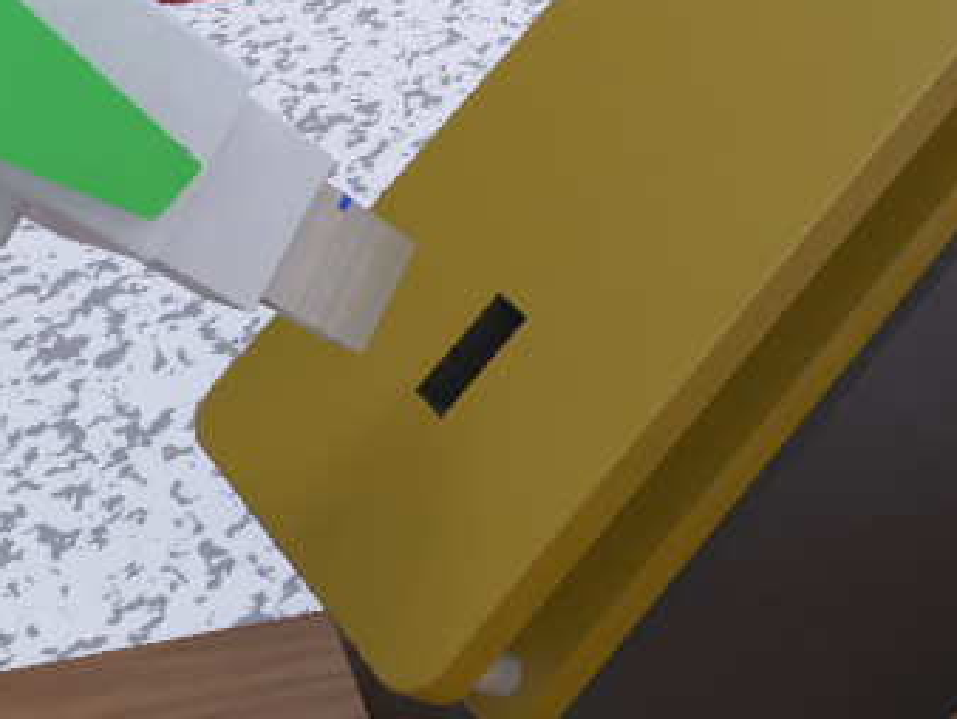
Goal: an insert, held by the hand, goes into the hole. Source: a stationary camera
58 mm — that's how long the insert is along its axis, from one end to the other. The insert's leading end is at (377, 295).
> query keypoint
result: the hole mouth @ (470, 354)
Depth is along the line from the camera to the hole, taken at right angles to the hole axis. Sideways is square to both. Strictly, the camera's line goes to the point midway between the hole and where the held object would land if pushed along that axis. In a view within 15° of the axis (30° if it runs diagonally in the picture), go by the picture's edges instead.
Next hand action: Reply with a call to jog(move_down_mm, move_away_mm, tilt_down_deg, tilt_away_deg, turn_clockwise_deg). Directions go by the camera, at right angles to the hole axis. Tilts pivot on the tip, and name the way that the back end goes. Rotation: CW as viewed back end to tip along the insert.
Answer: jog(-0.1, 0.4, 0, 0, 21)
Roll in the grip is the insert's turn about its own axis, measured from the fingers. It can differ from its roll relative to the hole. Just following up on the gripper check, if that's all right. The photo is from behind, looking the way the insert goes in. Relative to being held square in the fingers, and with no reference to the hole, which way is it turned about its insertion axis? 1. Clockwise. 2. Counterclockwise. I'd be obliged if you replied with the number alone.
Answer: 2
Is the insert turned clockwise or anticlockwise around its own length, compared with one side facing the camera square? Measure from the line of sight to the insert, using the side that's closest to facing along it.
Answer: Anticlockwise
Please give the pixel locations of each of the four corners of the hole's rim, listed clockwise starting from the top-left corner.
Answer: (499, 291), (527, 318), (441, 418), (414, 390)
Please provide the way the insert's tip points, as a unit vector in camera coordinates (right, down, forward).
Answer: [0.39, 0.47, 0.79]
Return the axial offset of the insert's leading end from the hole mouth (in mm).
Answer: 18 mm
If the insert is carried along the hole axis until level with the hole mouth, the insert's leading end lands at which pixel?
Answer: (472, 356)
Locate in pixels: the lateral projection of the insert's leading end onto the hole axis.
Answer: (375, 293)
